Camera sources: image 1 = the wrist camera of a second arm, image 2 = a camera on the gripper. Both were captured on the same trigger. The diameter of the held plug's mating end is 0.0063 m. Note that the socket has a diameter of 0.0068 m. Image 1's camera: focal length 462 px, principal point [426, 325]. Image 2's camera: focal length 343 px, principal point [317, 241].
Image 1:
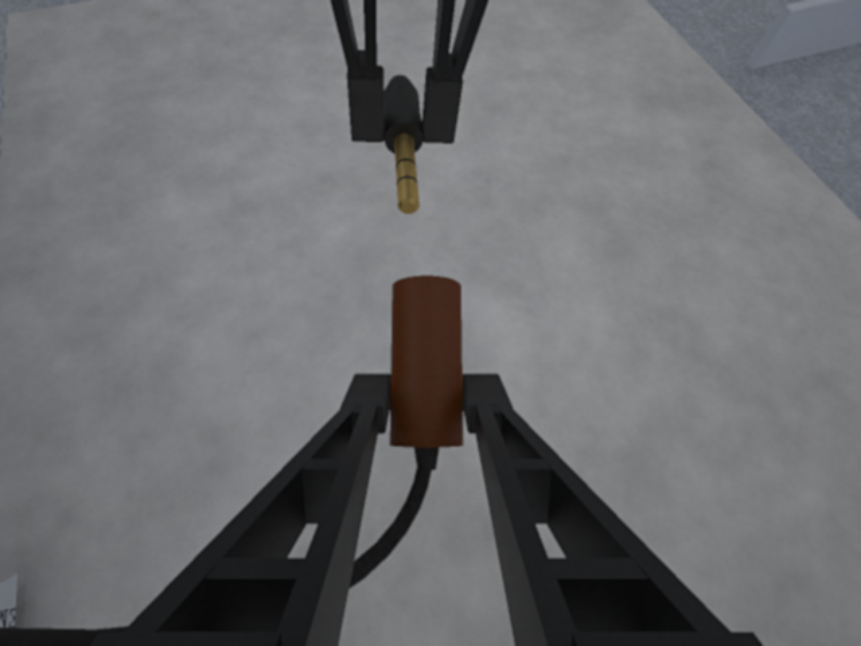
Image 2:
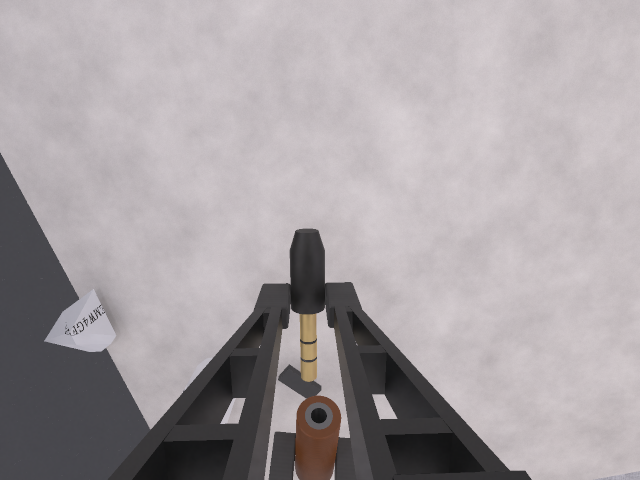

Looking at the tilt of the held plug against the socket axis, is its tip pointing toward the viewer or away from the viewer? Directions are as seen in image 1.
toward
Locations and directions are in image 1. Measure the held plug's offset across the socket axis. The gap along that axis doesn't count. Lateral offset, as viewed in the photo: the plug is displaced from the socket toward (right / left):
Left
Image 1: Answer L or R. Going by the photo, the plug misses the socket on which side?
L
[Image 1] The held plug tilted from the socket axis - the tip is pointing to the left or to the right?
right
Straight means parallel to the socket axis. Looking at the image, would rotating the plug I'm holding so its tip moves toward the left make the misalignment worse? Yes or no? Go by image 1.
No
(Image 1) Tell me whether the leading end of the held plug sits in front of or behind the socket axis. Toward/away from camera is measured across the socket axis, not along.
behind
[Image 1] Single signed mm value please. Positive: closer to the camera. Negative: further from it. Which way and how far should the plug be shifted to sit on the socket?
1
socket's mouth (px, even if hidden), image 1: [426, 285]
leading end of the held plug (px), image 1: [408, 208]
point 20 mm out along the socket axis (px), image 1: [426, 218]
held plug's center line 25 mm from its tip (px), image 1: [404, 150]
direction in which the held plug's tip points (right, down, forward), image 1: [0.07, 0.86, -0.50]
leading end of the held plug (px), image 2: [308, 378]
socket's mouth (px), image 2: [318, 415]
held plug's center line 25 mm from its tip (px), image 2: [308, 319]
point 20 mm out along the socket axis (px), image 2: [321, 386]
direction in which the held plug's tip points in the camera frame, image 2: [0.01, 0.97, 0.23]
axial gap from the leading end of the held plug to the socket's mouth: 23 mm
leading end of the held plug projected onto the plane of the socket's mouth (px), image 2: [307, 412]
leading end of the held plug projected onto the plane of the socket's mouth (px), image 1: [408, 286]
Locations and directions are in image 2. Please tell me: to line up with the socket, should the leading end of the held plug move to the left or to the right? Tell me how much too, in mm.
5 mm right
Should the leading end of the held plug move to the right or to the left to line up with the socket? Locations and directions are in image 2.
right
